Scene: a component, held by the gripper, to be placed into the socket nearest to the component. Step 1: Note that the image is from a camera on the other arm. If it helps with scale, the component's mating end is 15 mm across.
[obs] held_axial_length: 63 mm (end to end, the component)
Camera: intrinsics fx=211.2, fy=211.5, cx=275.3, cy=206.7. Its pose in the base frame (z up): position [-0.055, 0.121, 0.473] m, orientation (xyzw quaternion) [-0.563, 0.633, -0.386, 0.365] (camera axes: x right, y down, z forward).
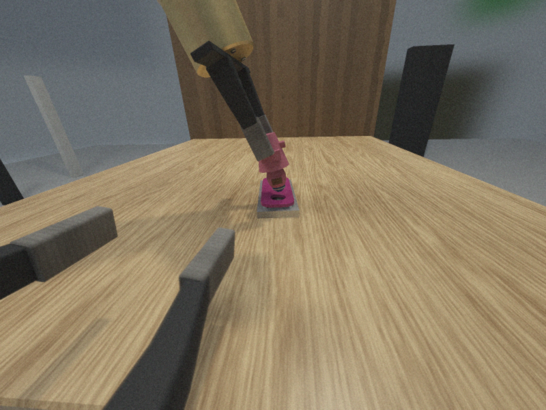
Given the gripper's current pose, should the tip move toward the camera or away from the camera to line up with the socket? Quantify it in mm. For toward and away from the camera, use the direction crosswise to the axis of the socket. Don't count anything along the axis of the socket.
Hard to tell from this view: probably between 8 mm toward and 5 mm away. I'd look again from closer, or from another side.

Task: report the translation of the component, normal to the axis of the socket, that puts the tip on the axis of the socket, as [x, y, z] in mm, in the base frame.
[-0.7, 2.2, 0.0]

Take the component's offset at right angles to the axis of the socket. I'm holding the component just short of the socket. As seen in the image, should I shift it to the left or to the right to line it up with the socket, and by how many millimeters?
To the left, 2 mm

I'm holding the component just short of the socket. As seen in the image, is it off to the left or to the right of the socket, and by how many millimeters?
To the right, 2 mm

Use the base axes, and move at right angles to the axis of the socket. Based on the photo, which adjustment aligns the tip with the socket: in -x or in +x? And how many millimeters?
Unclear from this view: probably between 9 mm -x and 3 mm +x. A closer look or another angle would help.

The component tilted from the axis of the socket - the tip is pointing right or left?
right

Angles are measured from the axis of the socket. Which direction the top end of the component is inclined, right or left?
It is inclined to the left.

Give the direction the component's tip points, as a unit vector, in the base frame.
[-0.05, -0.21, -0.98]

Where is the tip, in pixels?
[279, 190]

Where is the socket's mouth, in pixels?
[278, 197]

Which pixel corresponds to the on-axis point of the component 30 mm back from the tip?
[273, 165]

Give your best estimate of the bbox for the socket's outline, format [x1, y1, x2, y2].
[270, 194, 285, 200]

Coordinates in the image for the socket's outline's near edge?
[278, 200]

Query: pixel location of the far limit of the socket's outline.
[278, 194]

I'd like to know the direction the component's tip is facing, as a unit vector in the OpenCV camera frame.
[0.24, 0.89, 0.39]

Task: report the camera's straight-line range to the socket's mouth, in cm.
24.4 cm

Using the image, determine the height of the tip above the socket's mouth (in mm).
7 mm

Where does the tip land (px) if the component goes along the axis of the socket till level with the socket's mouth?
[279, 196]
